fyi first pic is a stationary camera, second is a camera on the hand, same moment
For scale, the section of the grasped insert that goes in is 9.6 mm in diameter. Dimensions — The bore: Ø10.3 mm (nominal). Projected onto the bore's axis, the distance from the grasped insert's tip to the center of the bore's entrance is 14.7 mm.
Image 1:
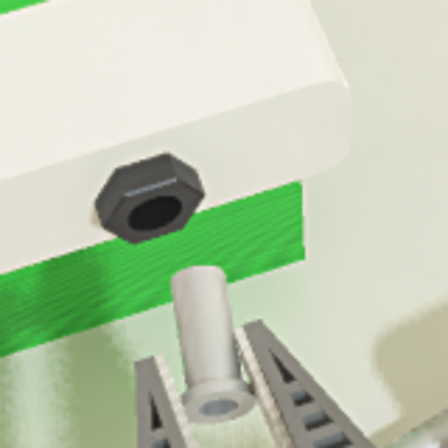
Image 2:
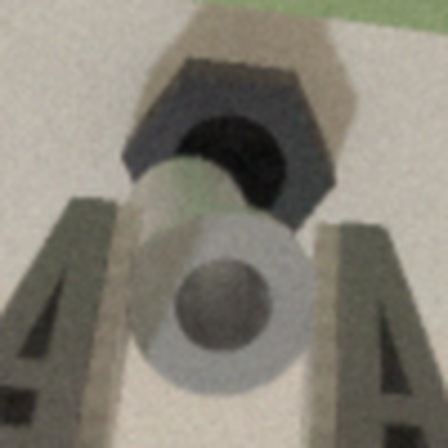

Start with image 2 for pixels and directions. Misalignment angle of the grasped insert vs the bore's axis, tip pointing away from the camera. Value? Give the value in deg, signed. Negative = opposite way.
5

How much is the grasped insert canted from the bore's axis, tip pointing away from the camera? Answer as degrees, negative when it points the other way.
5

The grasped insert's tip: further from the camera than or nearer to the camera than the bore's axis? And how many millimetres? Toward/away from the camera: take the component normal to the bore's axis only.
nearer, 0.1 mm

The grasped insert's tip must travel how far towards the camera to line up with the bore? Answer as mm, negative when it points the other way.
-0.1

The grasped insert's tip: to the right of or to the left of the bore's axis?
left

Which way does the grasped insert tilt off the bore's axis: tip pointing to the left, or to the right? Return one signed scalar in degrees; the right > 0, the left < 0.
-9
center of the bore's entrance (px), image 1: (155, 213)
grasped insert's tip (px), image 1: (197, 278)
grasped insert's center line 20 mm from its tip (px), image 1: (215, 389)
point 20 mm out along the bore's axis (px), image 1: (189, 309)
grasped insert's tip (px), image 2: (184, 216)
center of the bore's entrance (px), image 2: (228, 171)
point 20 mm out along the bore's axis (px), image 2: (220, 245)
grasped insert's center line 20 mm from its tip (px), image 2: (217, 291)
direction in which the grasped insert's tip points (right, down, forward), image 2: [-0.10, -0.28, 0.96]
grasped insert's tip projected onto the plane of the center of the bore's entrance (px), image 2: (193, 164)
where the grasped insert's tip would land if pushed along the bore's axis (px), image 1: (171, 208)
